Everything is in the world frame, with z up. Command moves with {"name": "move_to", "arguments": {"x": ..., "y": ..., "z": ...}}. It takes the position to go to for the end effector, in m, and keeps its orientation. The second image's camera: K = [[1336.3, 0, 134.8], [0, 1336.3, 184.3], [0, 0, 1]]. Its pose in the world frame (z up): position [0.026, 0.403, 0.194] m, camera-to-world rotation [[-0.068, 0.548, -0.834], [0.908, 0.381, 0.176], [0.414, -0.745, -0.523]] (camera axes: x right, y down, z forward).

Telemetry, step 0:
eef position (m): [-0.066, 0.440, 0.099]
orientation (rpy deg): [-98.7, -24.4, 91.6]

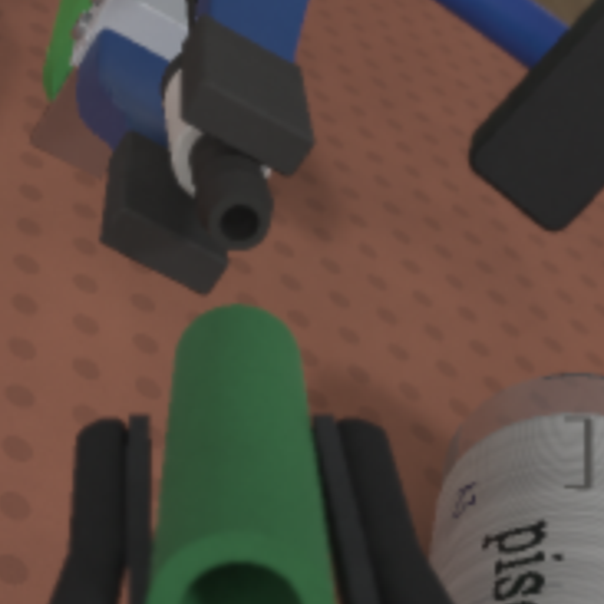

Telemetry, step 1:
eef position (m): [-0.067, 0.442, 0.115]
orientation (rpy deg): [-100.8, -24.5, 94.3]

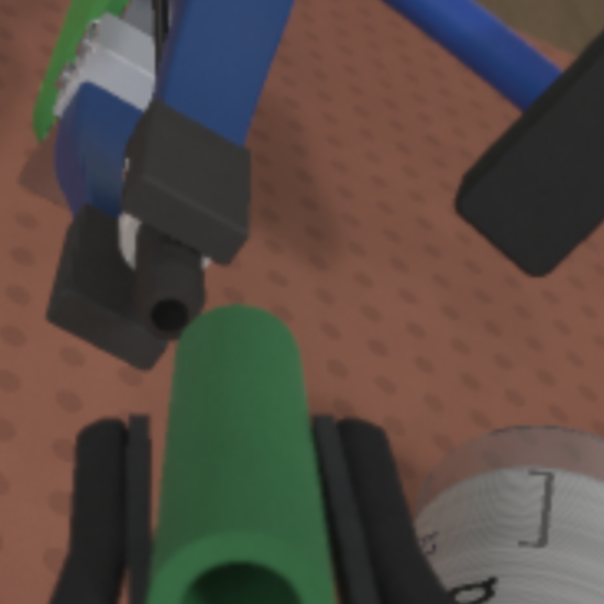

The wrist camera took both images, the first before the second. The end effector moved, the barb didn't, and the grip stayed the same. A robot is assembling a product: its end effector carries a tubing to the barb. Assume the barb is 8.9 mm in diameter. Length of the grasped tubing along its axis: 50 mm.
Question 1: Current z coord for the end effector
0.115
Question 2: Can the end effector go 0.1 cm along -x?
{"name": "move_to", "arguments": {"x": -0.068, "y": 0.442, "z": 0.115}}
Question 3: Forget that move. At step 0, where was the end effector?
[-0.066, 0.440, 0.099]
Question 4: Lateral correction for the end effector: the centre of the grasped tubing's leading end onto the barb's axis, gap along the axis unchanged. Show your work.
Now at [-0.067, 0.442, 0.115]
Move by [0.000, -0.007, -0.003]
x: -0.067 + 0.000 = -0.067
y: 0.442 - 0.007 = 0.435
z: 0.115 - 0.003 = 0.112
Final answer: {"name": "move_to", "arguments": {"x": -0.067, "y": 0.435, "z": 0.112}}
